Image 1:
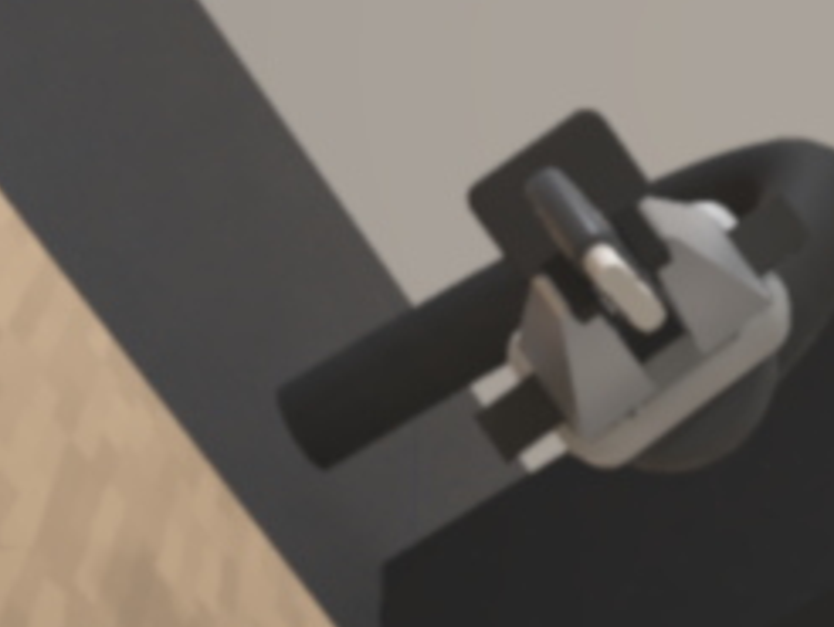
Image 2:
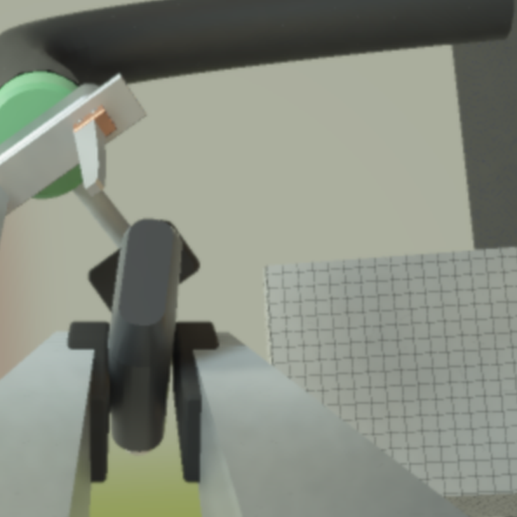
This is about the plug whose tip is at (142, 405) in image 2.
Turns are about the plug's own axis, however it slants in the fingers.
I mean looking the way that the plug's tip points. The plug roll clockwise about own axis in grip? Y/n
yes
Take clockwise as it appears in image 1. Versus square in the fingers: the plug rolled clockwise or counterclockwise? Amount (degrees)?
counterclockwise, 6 degrees
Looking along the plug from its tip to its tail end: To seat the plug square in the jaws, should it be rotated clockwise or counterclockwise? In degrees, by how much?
clockwise, 6 degrees
